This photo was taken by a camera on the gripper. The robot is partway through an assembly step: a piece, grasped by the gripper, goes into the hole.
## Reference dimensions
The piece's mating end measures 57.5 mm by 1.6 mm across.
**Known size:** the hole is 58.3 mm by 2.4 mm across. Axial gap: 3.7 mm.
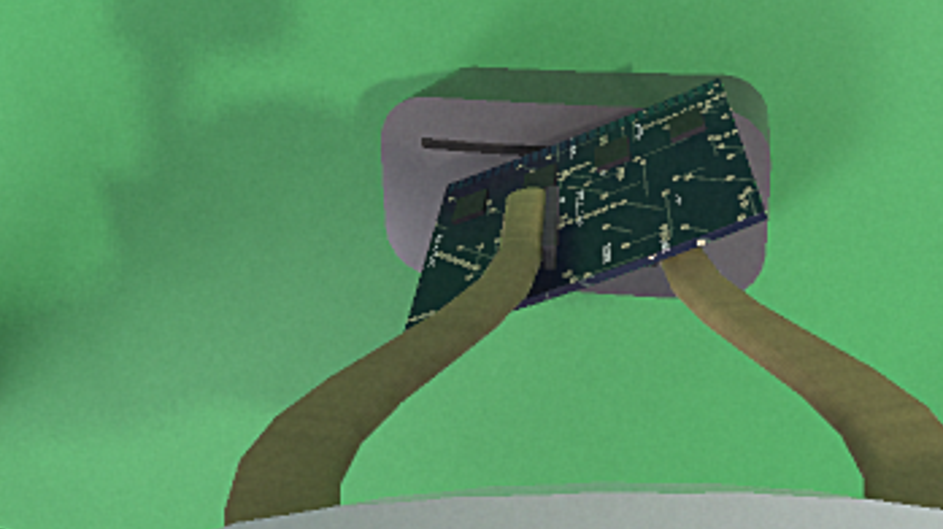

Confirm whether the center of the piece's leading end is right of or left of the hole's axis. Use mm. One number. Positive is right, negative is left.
5.1
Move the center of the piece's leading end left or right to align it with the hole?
Left
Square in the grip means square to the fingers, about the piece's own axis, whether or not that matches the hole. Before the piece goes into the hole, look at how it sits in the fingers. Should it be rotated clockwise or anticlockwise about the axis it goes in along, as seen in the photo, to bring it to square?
It should be rotated clockwise.
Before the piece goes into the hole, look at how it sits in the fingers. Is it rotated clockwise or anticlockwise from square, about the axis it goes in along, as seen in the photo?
It's rotated anticlockwise from square.
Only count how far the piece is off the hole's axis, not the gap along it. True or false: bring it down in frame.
True
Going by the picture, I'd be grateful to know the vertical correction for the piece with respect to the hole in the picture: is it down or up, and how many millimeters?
Down, 4.6 mm
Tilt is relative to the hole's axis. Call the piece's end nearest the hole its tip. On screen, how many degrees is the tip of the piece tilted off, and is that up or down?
11°, up
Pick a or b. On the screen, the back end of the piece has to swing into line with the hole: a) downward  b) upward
b
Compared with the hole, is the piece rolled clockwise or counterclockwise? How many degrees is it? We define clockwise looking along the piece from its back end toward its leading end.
Counterclockwise, 23 degrees
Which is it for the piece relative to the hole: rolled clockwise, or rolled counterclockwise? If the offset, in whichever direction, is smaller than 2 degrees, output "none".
Counterclockwise
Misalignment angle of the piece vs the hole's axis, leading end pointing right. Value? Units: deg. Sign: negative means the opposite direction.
-11
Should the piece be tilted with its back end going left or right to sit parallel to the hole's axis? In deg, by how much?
Left, 11 degrees
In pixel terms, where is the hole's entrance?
[559, 152]
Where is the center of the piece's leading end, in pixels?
[581, 137]
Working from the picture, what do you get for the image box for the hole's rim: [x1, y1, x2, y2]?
[422, 137, 706, 164]
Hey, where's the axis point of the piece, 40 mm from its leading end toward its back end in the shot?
[578, 257]
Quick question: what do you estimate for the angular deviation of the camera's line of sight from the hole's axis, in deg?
22 degrees
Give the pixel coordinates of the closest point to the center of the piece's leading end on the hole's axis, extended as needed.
[555, 158]
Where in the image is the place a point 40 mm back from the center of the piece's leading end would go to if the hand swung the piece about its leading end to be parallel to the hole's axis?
[528, 211]
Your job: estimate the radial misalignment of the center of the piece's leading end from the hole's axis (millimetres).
6.8 mm
